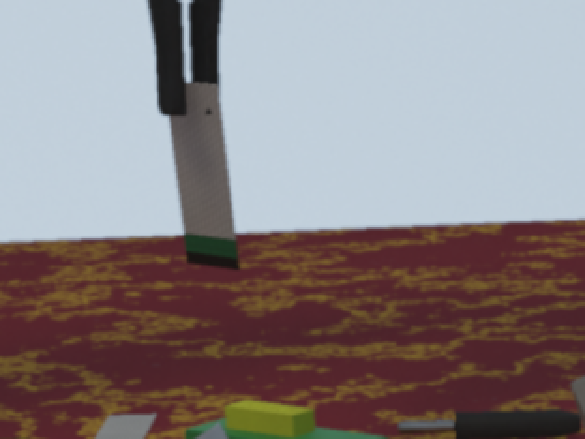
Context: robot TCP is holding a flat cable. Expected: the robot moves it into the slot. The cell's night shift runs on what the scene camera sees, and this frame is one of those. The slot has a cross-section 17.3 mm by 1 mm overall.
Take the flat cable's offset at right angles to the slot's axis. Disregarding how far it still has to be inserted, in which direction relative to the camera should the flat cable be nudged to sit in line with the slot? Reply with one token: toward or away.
toward

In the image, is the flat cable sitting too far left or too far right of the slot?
Left

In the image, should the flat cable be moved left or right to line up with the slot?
Right

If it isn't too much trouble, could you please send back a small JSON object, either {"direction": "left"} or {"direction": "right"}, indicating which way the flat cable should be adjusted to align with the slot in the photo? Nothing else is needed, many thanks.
{"direction": "right"}

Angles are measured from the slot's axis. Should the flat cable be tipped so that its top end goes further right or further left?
right

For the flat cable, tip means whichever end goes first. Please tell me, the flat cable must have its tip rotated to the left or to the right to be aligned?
To the left.

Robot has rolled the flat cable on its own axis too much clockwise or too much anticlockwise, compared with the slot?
anticlockwise

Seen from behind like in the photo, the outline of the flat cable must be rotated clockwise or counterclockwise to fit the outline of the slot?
clockwise

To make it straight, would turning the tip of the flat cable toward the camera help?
Yes

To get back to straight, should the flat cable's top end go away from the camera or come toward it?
Away

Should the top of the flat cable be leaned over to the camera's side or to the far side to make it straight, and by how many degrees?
To the far side, 21.4 degrees.

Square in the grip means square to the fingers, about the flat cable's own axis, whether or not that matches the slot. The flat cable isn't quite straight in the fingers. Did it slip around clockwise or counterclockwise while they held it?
It slipped around counterclockwise, 34.4 degrees.
